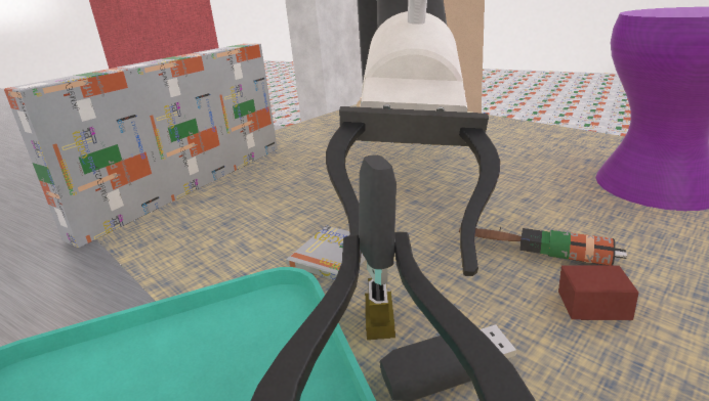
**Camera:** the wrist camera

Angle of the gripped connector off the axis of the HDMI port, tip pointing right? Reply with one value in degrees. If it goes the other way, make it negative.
-4
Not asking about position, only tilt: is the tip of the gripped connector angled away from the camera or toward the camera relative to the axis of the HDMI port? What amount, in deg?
0 degrees
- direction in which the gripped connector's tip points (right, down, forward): [-0.01, 0.93, 0.36]
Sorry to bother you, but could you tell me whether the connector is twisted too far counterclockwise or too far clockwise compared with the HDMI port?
Counterclockwise
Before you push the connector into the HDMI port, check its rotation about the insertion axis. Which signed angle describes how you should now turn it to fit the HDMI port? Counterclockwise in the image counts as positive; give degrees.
-18°
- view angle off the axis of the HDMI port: 51 degrees
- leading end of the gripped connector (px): [375, 274]
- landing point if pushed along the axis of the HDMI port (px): [377, 296]
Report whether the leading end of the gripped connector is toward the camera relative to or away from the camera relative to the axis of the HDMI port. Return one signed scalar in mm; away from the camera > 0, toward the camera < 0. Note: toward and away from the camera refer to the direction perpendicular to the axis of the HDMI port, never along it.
-4.5
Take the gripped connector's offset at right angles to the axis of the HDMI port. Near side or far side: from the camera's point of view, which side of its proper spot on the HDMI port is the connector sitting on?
Near side
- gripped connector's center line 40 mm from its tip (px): [377, 185]
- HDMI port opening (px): [377, 289]
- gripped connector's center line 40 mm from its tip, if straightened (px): [369, 186]
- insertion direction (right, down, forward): [0.06, 0.93, 0.37]
